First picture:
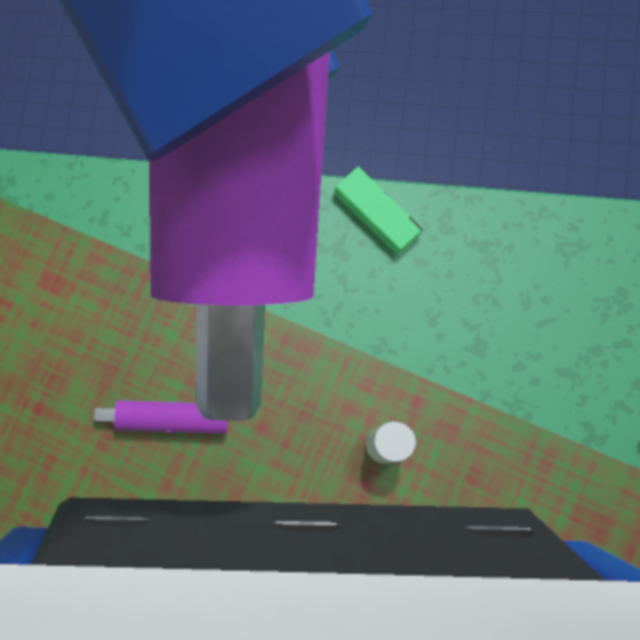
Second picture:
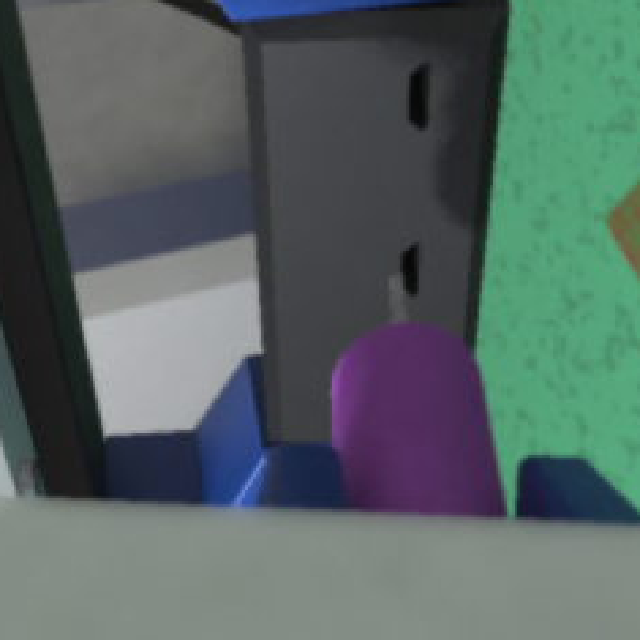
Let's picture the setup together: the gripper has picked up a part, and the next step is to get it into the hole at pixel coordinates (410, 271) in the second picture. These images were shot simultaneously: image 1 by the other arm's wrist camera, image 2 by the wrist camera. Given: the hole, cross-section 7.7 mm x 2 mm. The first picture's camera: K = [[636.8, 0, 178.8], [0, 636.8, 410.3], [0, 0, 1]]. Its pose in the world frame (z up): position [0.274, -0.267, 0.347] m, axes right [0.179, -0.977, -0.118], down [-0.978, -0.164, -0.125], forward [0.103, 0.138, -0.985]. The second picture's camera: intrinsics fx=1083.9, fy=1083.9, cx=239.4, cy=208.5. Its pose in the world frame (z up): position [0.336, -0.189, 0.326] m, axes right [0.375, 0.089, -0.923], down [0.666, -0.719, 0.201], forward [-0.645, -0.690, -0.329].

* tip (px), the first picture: (228, 419)
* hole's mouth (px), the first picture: (307, 526)
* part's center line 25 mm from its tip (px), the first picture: (235, 163)
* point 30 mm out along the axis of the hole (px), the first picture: (329, 260)
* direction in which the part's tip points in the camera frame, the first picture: [0.00, 0.95, 0.31]
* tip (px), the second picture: (395, 290)
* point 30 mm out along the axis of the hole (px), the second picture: (439, 496)
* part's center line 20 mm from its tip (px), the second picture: (414, 458)
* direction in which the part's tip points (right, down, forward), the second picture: [0.04, -0.60, 0.80]
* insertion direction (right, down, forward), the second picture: [0.04, -0.61, 0.79]
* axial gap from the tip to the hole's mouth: 13.9 mm
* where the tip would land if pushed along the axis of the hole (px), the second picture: (386, 200)
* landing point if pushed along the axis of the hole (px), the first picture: (224, 537)
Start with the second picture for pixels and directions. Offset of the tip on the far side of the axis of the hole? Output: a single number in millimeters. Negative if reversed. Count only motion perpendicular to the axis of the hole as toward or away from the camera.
-10.0
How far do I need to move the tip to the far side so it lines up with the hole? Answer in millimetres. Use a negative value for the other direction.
+10.0
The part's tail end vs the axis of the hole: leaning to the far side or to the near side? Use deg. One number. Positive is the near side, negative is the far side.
+1
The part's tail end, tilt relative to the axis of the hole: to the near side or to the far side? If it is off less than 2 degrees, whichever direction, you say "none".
none
